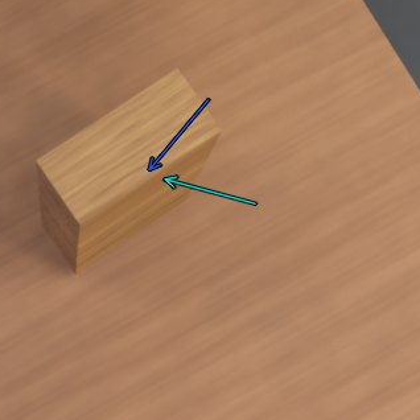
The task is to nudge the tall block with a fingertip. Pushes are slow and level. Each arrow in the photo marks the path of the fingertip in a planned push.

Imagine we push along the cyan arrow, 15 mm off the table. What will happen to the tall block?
It slides, and turns counterclockwise by about 15° (seen from above).
